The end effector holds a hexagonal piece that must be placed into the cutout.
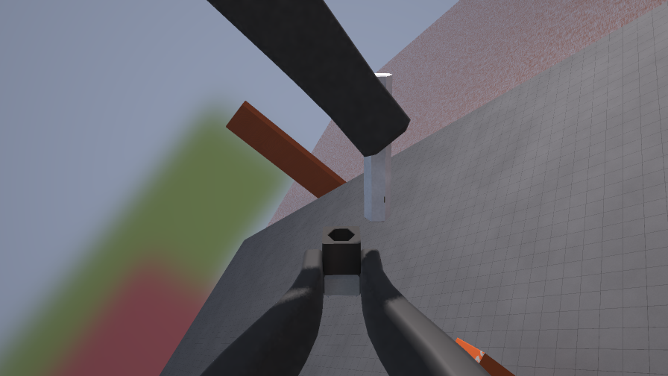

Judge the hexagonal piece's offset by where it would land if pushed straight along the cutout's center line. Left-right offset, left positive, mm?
-12.8 mm

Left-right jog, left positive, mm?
12.8 mm

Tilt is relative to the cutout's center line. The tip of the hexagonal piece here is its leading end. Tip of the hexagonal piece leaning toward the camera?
Yes

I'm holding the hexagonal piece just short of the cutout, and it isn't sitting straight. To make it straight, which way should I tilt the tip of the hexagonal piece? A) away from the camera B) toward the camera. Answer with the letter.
A

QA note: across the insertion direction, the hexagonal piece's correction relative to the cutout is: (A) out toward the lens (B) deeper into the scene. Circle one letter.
A

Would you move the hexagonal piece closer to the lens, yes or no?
Yes

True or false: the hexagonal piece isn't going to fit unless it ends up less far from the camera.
True
